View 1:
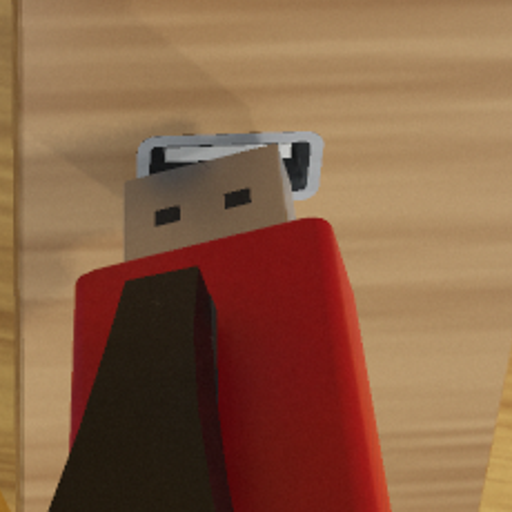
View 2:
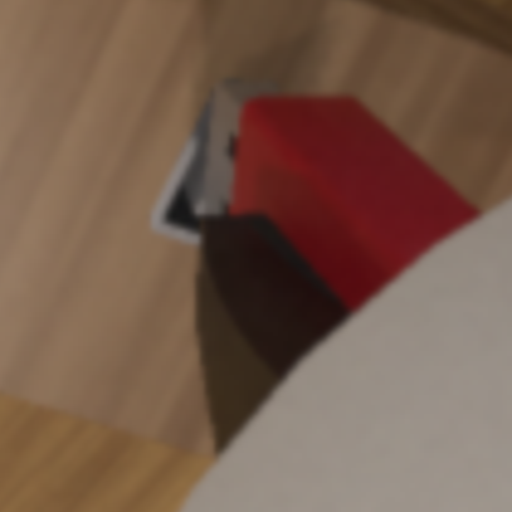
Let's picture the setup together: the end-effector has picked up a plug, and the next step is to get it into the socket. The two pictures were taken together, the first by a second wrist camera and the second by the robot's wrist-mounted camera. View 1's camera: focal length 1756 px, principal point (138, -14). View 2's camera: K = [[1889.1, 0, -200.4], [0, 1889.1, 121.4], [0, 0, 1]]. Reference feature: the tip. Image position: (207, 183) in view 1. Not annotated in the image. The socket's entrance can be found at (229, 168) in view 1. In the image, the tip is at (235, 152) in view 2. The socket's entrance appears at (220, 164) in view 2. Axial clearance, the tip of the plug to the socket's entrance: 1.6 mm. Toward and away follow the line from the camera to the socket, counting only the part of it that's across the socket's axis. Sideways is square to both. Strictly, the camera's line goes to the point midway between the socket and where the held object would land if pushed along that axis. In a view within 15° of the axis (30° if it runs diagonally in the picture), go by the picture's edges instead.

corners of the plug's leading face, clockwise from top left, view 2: (213, 79), (271, 78), (255, 224), (199, 225)
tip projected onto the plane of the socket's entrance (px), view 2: (230, 144)
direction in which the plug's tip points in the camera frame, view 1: [-0.01, -0.51, 0.86]
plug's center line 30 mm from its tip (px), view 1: (228, 481)
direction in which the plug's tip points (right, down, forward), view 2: [-0.09, -0.35, 0.93]
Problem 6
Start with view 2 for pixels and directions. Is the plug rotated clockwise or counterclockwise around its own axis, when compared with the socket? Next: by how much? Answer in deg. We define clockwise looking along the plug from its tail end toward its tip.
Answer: counterclockwise, 18.9°
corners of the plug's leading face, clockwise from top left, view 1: (122, 179), (276, 140), (292, 187), (140, 225)
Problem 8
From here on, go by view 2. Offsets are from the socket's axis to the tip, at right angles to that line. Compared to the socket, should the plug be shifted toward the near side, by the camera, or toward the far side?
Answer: Toward the far side, 1 mm.
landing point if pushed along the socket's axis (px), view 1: (204, 170)
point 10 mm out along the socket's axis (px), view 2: (251, 224)
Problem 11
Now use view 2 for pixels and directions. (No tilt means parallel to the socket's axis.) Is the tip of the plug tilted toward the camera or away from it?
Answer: away
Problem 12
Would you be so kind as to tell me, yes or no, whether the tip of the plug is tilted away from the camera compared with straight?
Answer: Yes
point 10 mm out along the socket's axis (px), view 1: (248, 256)
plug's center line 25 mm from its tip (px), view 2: (352, 293)
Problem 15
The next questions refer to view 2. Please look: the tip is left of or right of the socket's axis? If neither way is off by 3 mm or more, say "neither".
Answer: neither
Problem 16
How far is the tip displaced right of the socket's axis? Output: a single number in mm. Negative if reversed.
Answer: 1
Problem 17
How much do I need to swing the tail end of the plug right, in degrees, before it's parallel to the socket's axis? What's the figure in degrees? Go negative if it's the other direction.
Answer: -5.4
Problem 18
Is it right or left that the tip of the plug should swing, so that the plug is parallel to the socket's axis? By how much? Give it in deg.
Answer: right, 5.4°
